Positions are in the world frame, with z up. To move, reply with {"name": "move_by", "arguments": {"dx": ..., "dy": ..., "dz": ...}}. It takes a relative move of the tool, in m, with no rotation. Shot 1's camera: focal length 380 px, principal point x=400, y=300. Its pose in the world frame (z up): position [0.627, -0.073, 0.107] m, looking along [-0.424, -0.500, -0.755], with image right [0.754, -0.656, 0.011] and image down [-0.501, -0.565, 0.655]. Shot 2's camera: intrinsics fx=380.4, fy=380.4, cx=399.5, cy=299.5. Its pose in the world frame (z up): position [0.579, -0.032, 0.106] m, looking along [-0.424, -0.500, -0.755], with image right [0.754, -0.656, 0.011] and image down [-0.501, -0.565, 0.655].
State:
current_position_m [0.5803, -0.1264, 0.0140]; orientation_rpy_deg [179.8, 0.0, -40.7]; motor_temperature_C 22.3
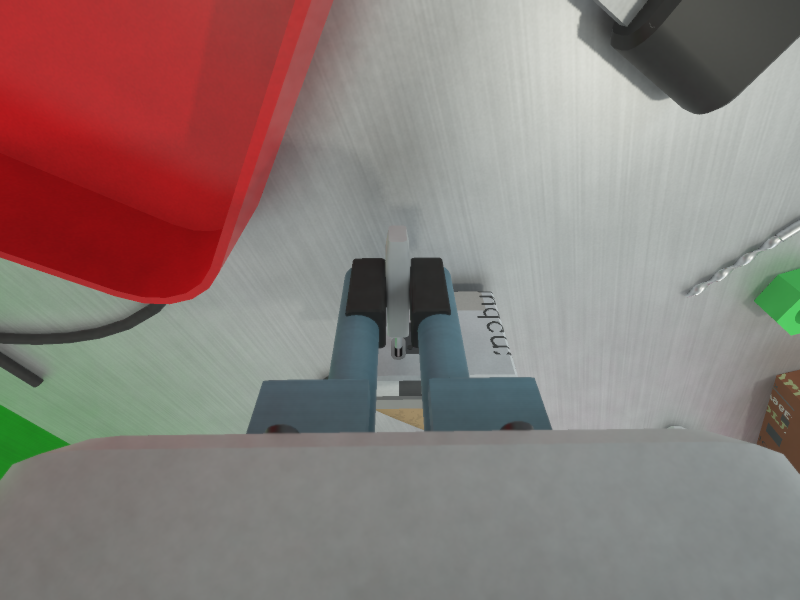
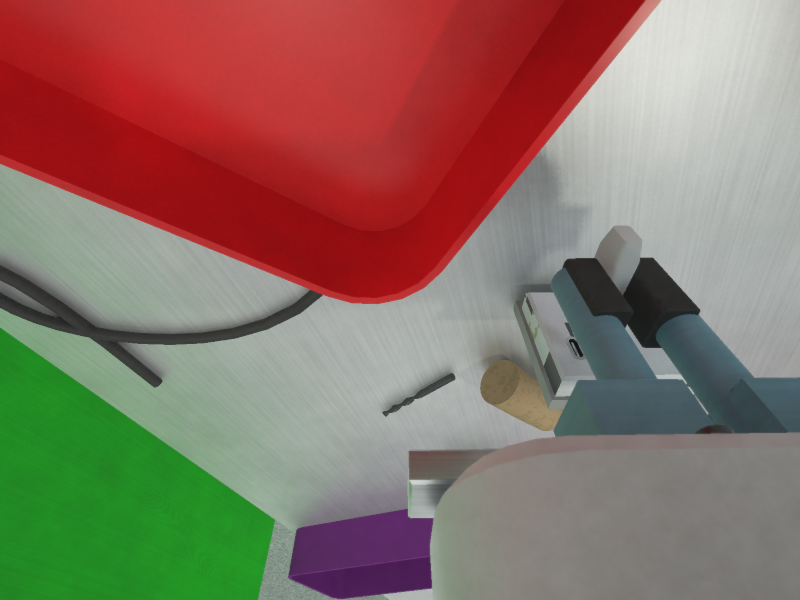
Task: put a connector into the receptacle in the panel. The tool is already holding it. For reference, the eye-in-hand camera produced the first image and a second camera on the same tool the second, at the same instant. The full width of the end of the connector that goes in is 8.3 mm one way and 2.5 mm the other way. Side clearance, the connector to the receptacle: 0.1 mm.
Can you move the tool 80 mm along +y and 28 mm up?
{"name": "move_by", "arguments": {"dx": 0.0000, "dy": 0.0800, "dz": 0.0280}}

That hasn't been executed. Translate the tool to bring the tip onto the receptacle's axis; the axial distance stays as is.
{"name": "move_by", "arguments": {"dx": 0.0000, "dy": 0.0000, "dz": 0.0001}}
